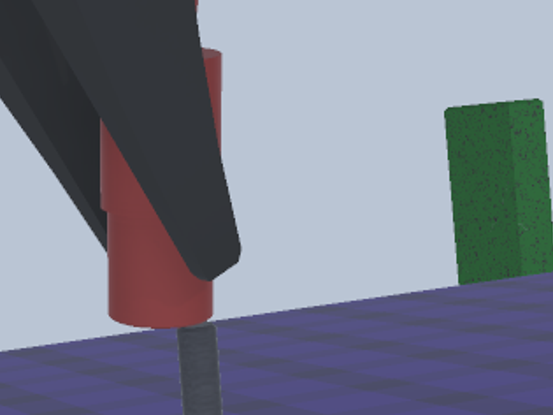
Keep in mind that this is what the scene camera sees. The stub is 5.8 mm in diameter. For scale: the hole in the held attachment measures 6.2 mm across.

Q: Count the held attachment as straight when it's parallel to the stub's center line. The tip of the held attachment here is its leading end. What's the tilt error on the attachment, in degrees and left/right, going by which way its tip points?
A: 4° left

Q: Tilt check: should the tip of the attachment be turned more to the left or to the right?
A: right

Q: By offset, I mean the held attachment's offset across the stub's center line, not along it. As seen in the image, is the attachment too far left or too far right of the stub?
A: Too far left

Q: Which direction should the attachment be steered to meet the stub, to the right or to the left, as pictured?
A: It should be steered to the right.

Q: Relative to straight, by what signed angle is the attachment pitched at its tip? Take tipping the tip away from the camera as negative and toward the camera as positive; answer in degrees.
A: -5°

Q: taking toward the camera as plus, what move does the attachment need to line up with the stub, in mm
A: -10.1 mm
